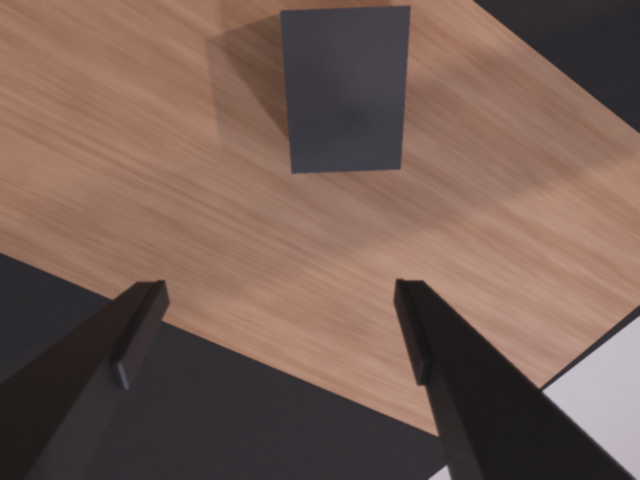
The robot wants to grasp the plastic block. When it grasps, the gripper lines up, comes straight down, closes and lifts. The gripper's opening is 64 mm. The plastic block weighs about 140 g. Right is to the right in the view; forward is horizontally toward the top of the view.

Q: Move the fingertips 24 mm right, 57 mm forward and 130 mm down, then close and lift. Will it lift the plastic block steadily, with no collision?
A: Yes

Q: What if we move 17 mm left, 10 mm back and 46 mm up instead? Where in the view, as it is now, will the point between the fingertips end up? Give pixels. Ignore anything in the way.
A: (182, 469)

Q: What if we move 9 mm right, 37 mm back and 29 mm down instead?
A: (313, 324)
